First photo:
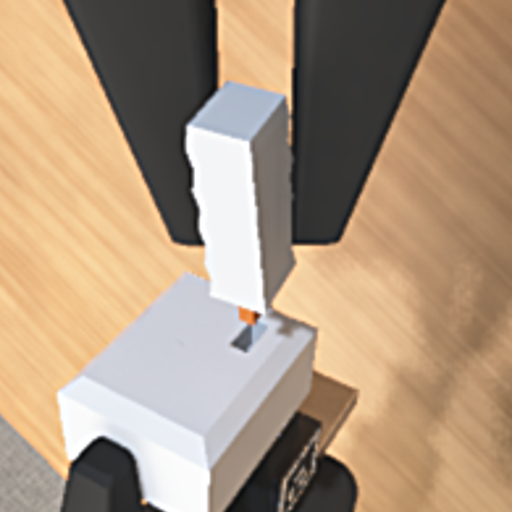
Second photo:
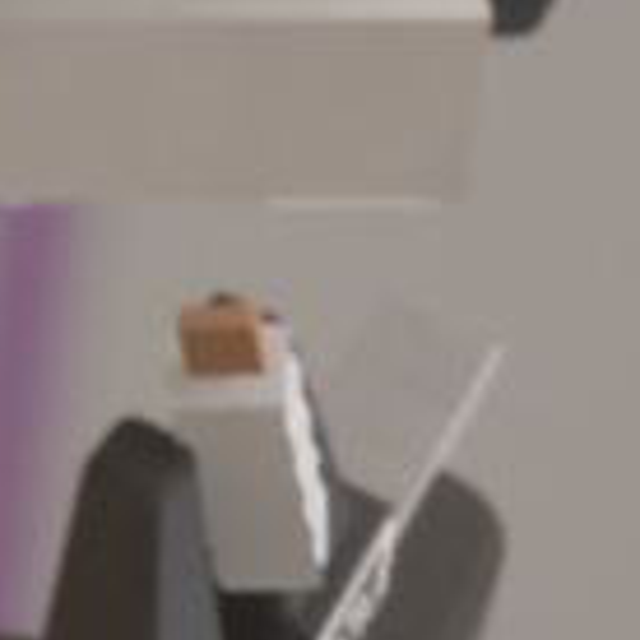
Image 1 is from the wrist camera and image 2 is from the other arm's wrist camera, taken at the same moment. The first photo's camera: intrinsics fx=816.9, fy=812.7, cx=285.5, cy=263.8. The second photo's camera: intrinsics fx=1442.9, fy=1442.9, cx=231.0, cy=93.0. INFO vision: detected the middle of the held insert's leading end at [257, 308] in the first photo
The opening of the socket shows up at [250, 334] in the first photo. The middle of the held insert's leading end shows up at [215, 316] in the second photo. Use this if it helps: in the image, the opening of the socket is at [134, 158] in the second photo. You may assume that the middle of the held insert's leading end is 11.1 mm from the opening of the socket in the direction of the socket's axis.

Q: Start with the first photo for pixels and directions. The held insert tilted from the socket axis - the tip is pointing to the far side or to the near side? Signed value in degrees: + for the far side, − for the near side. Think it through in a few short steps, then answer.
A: Tip at [257, 308]
20 mm back along its center line: [245, 186]
If it were straight, that would be at [266, 172]
The difference has a component of 13.4 px to the near side
At about 5.37 px/mm, that's 13.4 / 5.37 = 2.5 mm
Its back end leans asin(2.5 / 20) = 7° that way, so its tip points to the far side
Answer: 7
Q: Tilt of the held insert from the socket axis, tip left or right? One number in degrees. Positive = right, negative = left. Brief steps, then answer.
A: Tip at [257, 308]
20 mm back along its center line: [245, 186]
If it were straight, that would be at [266, 172]
The difference has a component of 20.5 px left
At about 9.51 px/mm, that's 20.5 / 9.51 = 2.2 mm
Its back end leans asin(2.2 / 20) = 6° that way, so its tip points right
Answer: 6
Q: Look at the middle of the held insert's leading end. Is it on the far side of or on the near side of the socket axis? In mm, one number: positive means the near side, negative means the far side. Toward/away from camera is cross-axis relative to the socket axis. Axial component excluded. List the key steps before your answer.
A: The first photo: tip at [257, 308], socket at [250, 334]
The second photo: tip at [215, 316], socket at [134, 158]
Let g be the gap along the axis, d the offset away from the first photo's camera, and s the offset to the right in the first photo
s ≈ 0.7 mm
In the first photo it looks 3.3 mm out along the axis: 0.7 g + 0.71 d = 3.3
In the second photo it looks 11.0 mm out along the axis: 0.75 g - 0.36 d + 0.56 s = 11.0
Solving: g = 11.1 mm, d = -6.3 mm
Answer: 6.3
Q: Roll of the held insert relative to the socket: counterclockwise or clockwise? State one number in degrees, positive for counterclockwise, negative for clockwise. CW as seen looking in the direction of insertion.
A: 4
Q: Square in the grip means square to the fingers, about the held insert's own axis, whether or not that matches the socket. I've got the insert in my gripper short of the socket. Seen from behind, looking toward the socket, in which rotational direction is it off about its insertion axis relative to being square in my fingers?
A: Clockwise
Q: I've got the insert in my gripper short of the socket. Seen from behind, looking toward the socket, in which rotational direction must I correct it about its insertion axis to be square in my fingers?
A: Counter-clockwise
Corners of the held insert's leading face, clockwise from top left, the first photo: [260, 290], [274, 295], [254, 326], [239, 321]
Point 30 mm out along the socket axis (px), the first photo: [261, 148]
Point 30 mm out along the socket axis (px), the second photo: [148, 446]
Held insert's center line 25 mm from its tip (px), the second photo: [266, 519]
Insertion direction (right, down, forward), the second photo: [0.01, -0.78, -0.63]
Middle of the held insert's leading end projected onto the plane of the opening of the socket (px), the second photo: [215, 196]
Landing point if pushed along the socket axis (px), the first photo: [253, 369]
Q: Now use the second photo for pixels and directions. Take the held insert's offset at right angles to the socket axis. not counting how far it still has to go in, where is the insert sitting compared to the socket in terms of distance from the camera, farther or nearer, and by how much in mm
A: nearer, 3.9 mm
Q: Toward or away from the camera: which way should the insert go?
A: Away from the camera
